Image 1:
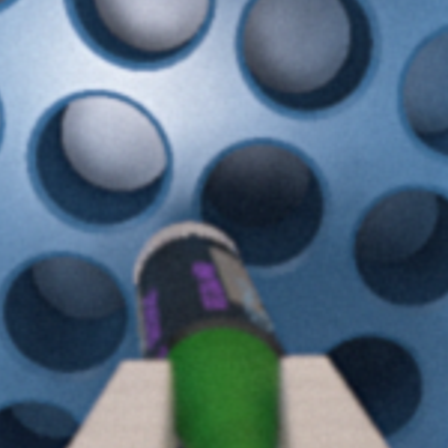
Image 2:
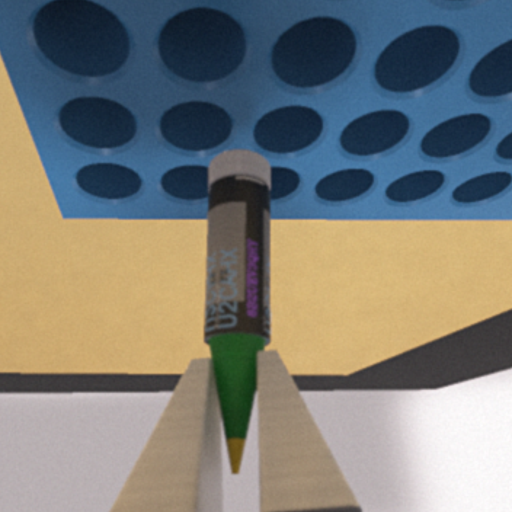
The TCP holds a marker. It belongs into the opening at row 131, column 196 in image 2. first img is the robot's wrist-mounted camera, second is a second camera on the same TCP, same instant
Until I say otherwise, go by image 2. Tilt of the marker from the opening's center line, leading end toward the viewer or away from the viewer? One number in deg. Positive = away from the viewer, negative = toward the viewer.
-1.0
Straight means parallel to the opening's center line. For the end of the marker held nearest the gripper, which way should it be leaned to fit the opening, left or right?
right
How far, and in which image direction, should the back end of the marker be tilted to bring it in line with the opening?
5.4° to the right
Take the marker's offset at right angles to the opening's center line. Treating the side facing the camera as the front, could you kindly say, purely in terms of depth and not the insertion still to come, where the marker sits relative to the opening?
In front of it
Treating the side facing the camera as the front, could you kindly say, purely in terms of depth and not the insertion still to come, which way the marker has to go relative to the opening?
Toward the back
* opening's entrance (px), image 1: [262, 208]
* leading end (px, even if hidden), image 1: [188, 274]
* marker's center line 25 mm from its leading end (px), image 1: [201, 319]
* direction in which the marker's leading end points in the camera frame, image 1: [-0.20, -0.34, 0.92]
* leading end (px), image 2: [239, 166]
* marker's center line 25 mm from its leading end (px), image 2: [238, 244]
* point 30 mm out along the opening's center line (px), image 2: [202, 215]
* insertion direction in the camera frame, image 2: [-0.09, -0.96, 0.27]
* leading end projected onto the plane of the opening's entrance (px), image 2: [234, 109]
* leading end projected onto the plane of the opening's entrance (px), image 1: [191, 245]
